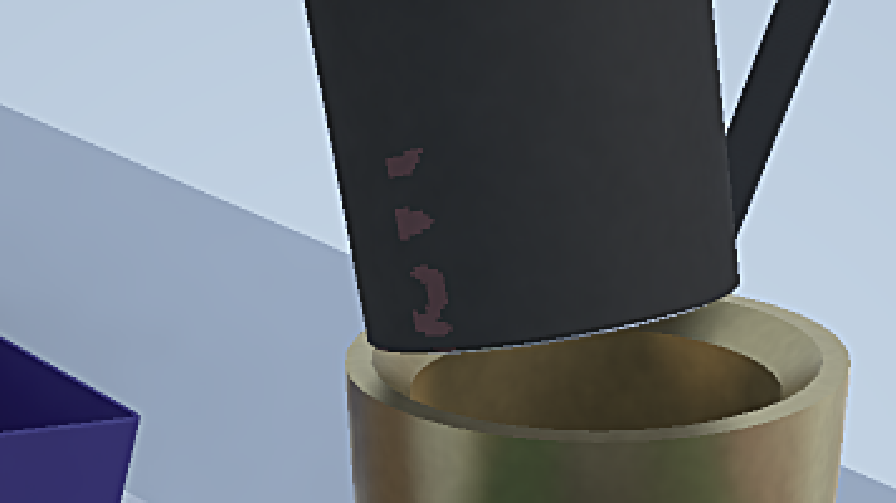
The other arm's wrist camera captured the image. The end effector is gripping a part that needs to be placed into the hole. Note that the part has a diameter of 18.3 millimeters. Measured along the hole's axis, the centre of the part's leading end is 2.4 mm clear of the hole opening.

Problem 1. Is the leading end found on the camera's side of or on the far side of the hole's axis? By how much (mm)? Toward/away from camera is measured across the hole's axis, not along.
Camera's side, 2.4 mm
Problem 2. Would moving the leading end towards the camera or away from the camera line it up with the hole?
Away
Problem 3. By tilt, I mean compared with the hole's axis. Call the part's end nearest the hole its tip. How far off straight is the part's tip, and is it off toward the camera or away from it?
9°, toward the camera
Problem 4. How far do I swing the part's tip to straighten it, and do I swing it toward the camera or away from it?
9°, away from the camera
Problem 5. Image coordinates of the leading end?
(553, 317)
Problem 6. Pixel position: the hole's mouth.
(595, 350)
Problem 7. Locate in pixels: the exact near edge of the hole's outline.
(597, 416)
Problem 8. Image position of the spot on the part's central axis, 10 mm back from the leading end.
(522, 101)
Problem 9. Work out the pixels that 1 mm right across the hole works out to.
19.6
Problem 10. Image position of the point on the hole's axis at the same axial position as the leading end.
(596, 303)
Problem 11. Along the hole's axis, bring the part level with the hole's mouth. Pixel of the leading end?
(553, 365)
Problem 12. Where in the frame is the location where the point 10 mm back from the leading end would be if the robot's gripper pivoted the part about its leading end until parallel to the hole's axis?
(554, 101)
